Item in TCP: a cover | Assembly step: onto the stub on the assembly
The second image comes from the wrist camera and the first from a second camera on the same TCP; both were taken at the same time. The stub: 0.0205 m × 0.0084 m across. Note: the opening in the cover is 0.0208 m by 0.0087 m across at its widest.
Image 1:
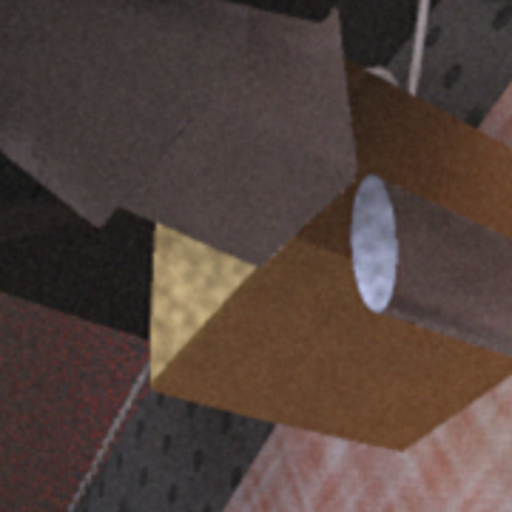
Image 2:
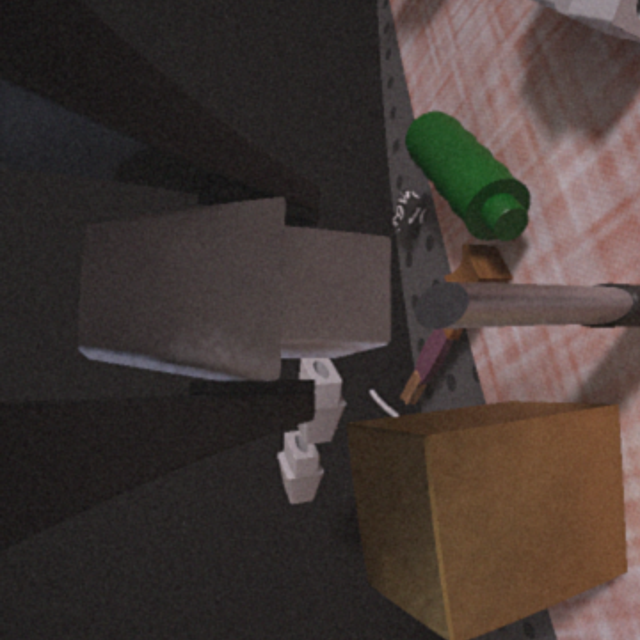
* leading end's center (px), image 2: (358, 303)
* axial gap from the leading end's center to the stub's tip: 12.0 mm
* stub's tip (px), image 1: (373, 240)
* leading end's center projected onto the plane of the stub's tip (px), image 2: (413, 302)
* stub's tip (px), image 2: (439, 306)
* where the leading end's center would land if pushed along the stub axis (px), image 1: (375, 167)
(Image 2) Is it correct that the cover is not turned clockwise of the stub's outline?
Yes
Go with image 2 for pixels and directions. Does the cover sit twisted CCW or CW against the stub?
It sits twisted 2° CCW.
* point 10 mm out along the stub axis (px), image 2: (390, 307)
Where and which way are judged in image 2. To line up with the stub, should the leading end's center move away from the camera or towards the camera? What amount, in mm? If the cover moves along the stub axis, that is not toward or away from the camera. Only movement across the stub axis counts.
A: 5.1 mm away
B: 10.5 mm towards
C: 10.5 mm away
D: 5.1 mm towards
B
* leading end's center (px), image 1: (298, 131)
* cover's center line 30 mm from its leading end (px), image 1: (86, 11)
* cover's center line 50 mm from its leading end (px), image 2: (90, 296)
